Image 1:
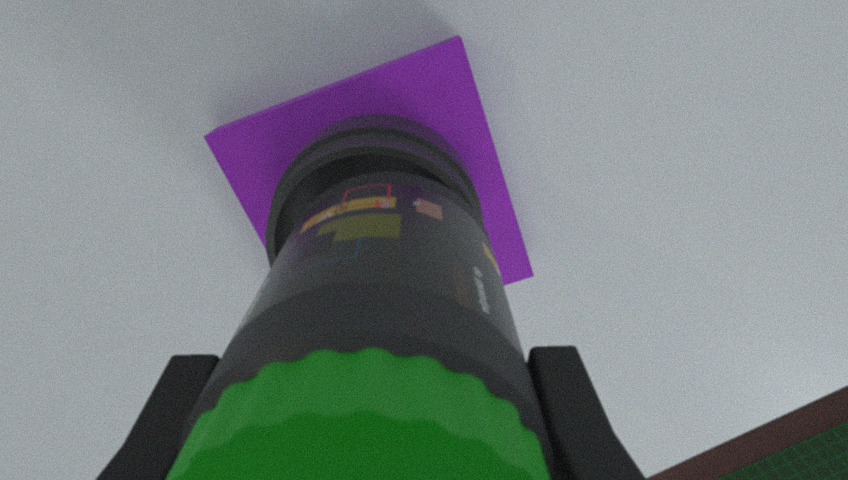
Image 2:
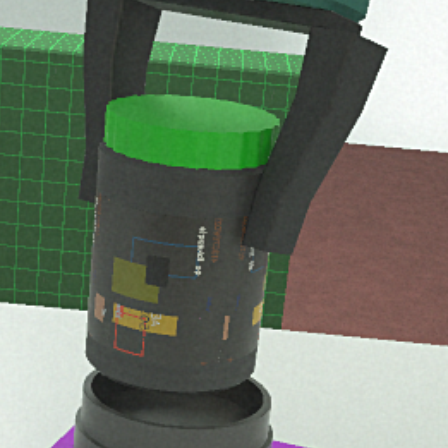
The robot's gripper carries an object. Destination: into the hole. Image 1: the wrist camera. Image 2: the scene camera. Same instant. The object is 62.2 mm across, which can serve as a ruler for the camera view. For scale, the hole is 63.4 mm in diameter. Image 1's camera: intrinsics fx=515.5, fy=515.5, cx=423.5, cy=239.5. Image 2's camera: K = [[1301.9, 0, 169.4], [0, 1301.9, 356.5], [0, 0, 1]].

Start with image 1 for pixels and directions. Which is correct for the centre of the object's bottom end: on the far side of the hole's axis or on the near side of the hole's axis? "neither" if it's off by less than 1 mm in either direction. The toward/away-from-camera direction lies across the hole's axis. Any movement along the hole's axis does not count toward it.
neither

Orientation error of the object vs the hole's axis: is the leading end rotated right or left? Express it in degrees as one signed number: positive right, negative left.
+1

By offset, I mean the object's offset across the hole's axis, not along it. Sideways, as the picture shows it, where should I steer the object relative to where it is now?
Further left

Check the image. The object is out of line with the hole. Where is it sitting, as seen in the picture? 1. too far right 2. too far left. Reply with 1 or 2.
1

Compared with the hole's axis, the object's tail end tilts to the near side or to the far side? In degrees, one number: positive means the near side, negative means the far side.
+1
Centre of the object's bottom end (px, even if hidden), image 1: (391, 267)
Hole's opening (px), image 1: (374, 250)
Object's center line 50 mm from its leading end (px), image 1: (379, 376)
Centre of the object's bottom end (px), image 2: (169, 362)
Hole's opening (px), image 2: (177, 390)
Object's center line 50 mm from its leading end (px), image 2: (182, 231)
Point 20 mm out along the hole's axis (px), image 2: (182, 339)
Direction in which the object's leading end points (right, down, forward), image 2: [-0.09, 0.92, 0.37]
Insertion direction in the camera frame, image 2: [-0.09, 0.93, 0.36]
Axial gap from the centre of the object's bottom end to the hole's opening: 9.0 mm
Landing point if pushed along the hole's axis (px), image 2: (167, 385)
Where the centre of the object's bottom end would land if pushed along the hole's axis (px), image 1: (392, 254)

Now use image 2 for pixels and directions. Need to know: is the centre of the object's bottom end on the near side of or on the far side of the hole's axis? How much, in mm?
Far side, 4.4 mm

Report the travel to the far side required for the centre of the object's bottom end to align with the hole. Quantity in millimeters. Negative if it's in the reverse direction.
-4.4
